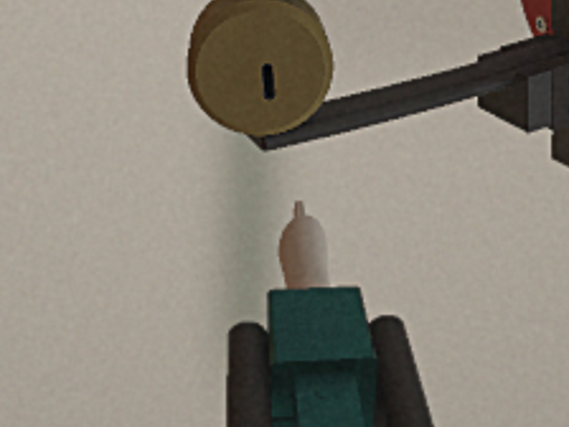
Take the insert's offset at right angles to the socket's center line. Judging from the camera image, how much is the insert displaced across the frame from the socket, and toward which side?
2.3 mm toward the right
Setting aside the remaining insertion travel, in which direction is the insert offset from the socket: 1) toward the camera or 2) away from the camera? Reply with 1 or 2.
2
